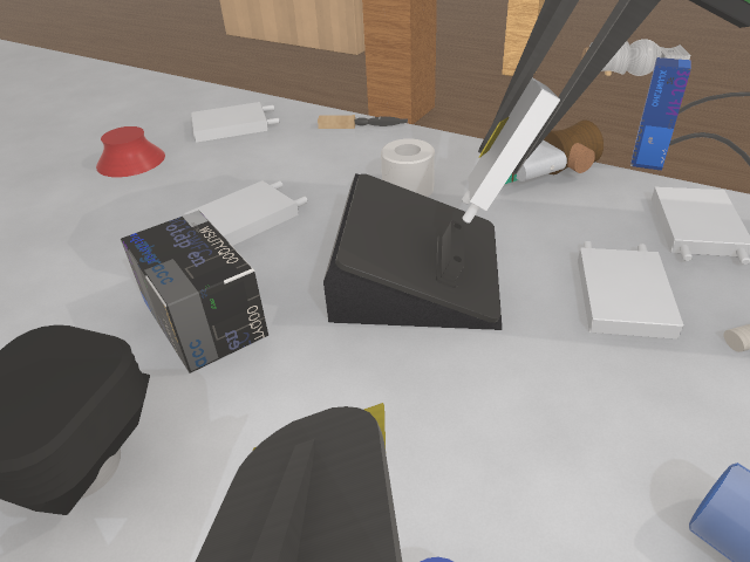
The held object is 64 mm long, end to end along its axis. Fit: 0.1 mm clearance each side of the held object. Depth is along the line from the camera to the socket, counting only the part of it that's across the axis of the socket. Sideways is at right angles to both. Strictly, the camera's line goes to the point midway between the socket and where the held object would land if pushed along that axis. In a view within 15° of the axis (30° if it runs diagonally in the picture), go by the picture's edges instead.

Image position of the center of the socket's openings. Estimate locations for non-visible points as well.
[457, 241]
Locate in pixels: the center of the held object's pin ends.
[465, 211]
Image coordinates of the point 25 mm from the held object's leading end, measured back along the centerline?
[494, 166]
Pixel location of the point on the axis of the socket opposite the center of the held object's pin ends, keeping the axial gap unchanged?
[468, 222]
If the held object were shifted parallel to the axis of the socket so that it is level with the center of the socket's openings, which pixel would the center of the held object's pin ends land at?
[454, 230]
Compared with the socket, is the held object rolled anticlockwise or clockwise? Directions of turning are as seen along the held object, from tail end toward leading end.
clockwise
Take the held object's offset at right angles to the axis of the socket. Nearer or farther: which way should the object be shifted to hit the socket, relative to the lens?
Nearer
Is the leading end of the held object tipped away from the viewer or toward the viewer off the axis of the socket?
toward
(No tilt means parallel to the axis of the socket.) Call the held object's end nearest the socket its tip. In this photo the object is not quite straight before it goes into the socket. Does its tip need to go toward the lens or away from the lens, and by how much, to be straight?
Away from the lens, 13.1°
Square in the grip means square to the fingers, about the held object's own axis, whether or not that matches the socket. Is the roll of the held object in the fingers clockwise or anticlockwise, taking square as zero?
anticlockwise
